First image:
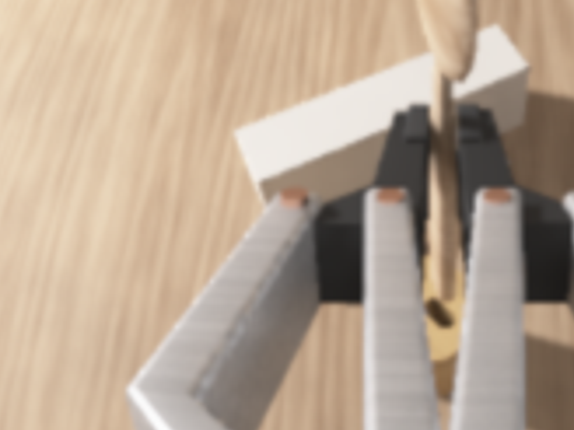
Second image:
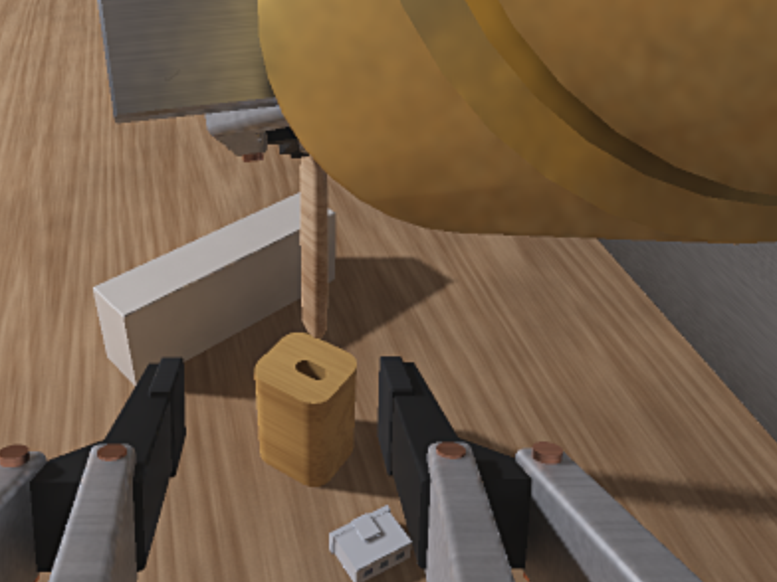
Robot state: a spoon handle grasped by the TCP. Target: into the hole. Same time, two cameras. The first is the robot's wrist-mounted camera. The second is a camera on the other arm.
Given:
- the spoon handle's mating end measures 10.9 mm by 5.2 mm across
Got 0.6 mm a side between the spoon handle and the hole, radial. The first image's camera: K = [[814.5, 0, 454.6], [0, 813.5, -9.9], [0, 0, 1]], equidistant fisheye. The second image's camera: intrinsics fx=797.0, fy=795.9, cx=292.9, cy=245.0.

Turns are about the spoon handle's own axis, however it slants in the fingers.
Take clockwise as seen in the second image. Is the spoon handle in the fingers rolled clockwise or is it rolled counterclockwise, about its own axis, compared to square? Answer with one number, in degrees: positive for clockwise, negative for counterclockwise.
-20
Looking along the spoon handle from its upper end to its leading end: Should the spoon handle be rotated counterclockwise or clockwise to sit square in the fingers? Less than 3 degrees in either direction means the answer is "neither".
clockwise
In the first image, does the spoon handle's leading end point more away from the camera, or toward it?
away
